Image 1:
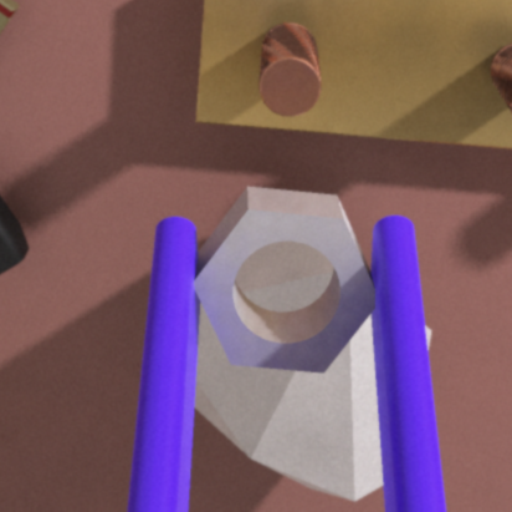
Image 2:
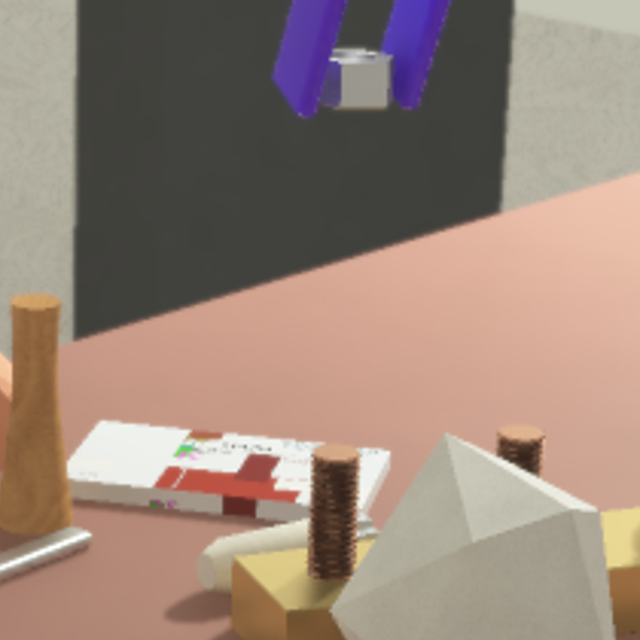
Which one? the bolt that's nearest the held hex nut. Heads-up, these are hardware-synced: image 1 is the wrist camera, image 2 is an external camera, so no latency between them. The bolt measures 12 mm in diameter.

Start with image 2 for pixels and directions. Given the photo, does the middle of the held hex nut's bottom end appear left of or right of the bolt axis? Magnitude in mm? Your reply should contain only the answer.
1.1 mm left
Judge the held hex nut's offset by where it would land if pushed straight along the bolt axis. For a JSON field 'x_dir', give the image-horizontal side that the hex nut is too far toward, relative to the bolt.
left
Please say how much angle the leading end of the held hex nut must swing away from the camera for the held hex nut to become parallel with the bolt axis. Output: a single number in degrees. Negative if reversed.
5
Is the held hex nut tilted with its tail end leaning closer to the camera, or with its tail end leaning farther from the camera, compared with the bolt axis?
farther
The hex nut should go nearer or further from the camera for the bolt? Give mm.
Further, 0.8 mm.
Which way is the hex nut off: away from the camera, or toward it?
toward
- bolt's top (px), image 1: (290, 87)
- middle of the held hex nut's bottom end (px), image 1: (283, 264)
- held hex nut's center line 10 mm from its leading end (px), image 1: (286, 292)
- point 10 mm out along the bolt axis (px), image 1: (290, 102)
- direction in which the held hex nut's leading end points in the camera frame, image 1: [-0.04, -0.23, 0.97]
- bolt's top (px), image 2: (336, 451)
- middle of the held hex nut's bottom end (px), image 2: (347, 101)
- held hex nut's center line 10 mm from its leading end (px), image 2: (349, 56)
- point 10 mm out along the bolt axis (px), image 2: (338, 411)
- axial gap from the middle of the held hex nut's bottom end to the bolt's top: 83.6 mm
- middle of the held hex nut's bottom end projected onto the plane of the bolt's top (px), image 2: (331, 452)
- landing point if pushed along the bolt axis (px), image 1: (282, 88)
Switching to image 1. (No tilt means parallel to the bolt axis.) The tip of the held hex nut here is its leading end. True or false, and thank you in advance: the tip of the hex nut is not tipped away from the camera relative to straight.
False
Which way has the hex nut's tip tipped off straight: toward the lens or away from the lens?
Away from the lens, by 4°.
